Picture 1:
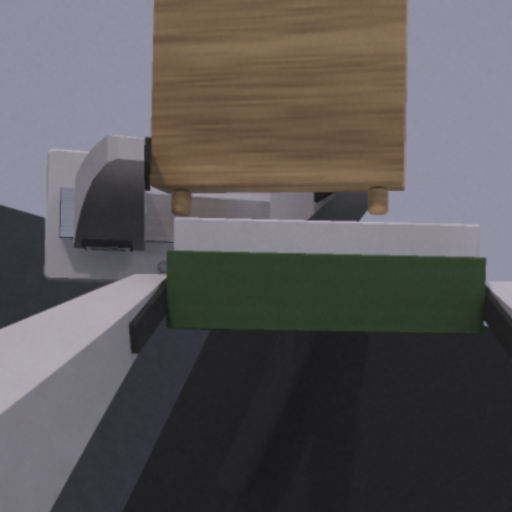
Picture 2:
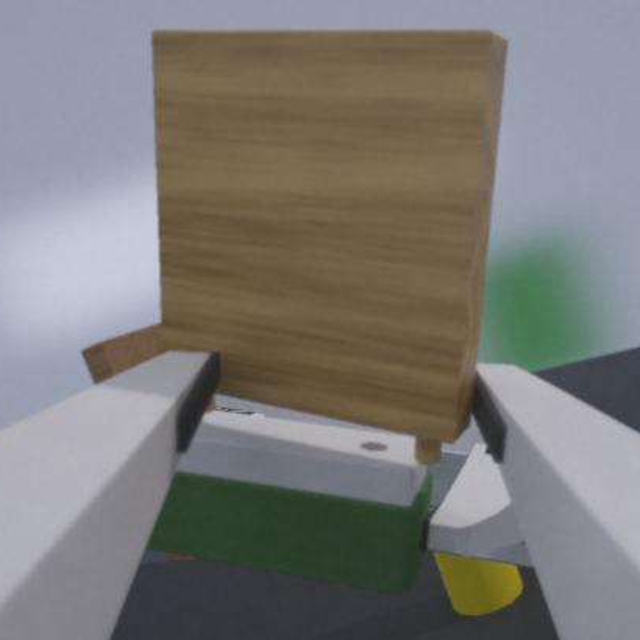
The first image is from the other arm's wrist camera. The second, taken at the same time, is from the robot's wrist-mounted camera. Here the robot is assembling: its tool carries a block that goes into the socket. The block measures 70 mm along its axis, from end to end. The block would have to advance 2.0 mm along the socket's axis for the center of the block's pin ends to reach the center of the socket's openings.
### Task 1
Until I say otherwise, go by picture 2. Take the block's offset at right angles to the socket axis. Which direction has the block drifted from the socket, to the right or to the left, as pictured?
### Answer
It has drifted to the right.
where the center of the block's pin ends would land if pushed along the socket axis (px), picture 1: (277, 223)
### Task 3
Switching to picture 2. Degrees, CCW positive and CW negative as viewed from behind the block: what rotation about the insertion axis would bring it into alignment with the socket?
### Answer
10°
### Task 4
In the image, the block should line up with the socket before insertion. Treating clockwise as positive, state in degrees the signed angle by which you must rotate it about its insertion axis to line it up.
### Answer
-10°
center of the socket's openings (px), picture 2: (256, 430)
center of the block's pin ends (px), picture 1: (277, 214)
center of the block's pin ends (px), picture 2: (308, 434)
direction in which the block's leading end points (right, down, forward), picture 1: [-0.02, 1.00, -0.02]
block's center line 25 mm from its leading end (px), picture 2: (311, 305)
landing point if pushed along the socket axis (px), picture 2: (307, 444)
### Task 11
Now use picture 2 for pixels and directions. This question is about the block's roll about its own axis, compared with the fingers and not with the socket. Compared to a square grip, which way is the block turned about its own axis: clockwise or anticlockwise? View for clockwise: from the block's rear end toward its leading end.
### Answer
clockwise
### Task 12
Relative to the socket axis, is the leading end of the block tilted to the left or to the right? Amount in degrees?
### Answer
1 degree right
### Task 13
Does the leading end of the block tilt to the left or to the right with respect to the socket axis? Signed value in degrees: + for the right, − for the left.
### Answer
1
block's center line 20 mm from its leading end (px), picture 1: (278, 130)
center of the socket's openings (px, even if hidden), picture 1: (327, 223)
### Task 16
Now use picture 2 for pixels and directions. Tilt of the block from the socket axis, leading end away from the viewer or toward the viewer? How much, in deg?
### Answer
5 degrees away
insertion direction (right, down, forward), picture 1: [-0.02, 1.00, 0.07]
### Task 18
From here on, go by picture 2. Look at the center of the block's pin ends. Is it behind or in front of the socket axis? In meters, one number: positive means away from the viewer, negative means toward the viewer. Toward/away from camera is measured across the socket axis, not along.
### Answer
-0.0079
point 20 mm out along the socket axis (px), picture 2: (260, 331)
